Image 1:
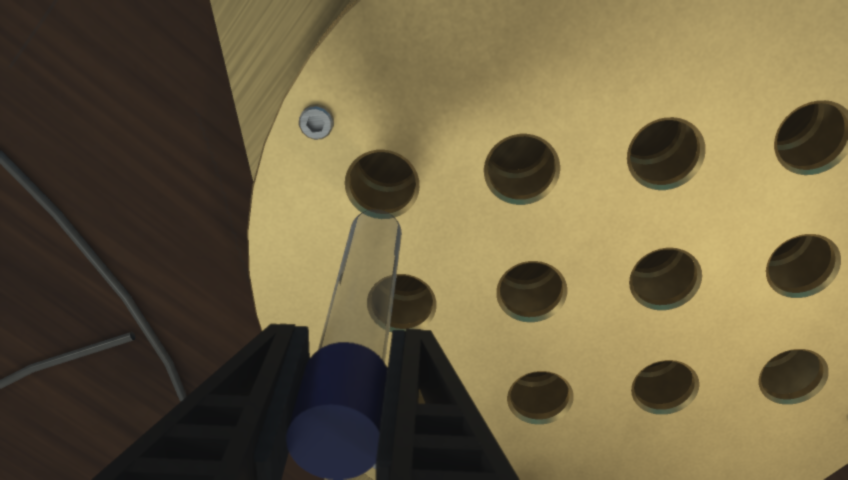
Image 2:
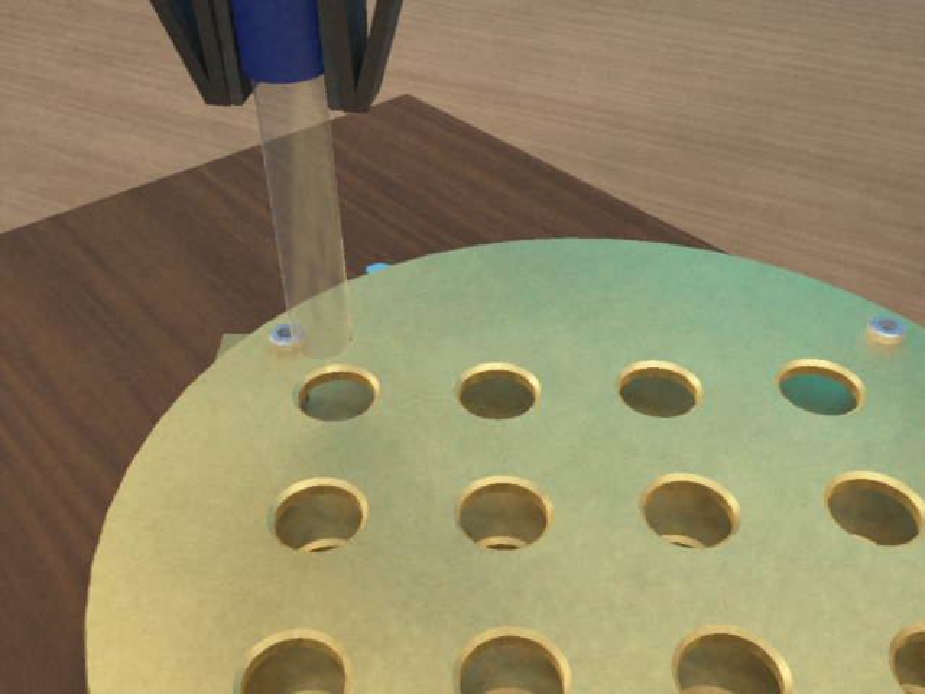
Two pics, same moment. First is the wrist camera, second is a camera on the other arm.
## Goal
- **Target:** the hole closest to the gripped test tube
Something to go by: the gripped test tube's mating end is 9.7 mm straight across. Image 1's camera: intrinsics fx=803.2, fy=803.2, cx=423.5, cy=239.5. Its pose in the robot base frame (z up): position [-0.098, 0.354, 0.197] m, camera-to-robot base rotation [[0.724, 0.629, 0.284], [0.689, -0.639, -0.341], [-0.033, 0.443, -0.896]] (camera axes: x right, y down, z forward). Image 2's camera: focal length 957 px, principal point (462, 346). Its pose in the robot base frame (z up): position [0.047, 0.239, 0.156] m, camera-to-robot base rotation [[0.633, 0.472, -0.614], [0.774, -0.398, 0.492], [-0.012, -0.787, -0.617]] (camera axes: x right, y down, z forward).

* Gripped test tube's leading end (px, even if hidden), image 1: (376, 230)
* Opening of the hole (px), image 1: (382, 185)
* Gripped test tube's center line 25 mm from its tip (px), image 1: (362, 298)
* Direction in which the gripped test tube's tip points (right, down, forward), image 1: [0.03, -0.44, 0.90]
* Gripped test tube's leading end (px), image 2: (322, 342)
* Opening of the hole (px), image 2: (336, 392)
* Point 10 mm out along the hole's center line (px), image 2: (330, 346)
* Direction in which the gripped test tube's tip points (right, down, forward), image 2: [0.01, 0.79, 0.62]
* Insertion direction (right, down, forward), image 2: [0.01, 0.79, 0.62]
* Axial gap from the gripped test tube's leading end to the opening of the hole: 14 mm
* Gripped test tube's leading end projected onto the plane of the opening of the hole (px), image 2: (331, 405)
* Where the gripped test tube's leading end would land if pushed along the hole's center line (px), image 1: (382, 201)
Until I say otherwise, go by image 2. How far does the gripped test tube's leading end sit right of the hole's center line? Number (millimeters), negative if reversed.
-1
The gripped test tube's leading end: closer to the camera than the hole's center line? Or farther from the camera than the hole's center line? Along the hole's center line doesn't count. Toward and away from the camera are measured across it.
Closer
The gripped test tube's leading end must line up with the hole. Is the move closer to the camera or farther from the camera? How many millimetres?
3 mm farther
